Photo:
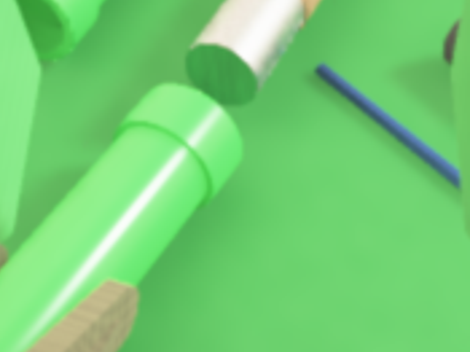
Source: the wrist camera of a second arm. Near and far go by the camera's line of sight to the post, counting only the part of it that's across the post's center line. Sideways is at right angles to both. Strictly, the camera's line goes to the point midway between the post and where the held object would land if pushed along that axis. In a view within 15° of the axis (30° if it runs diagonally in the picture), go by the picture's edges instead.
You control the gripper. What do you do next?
Swing the grasped piece's rear end 4.1° to the right and 2.5° toward the viewer, pivoting on its leading end. Move the grasped piece 1.6 mm to the left and 2.5 mm toward the viewer. Then slide it straight on.
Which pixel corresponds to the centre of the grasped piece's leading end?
(193, 129)
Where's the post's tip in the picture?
(221, 75)
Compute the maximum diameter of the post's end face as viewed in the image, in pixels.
80 px
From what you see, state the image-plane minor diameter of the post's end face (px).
54 px
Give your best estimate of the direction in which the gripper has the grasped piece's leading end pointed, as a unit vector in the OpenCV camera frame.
[0.43, -0.65, 0.63]
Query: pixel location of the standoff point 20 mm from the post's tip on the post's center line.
(178, 137)
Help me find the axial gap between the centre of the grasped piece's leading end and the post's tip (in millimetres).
14.2 mm
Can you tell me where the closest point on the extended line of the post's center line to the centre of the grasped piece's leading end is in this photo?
(191, 118)
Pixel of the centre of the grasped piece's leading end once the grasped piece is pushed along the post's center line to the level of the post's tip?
(222, 86)
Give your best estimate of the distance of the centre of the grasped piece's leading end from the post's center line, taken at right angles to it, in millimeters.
2.9 mm
